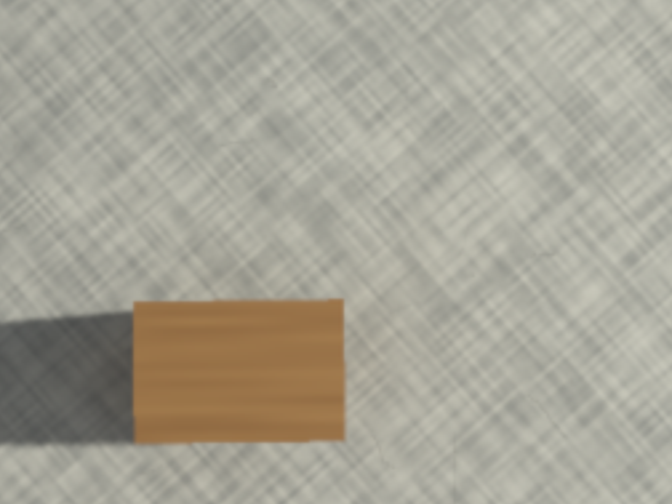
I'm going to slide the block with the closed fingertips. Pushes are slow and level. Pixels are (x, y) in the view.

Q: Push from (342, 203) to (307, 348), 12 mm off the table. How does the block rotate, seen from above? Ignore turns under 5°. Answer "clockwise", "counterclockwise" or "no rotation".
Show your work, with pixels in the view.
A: In the view, it goes mostly down.
The center of mass is at (235, 369).
The push's line passes right of the center of mass.
Pushing down, right of the center of mass, turns it clockwise.
Answer: clockwise
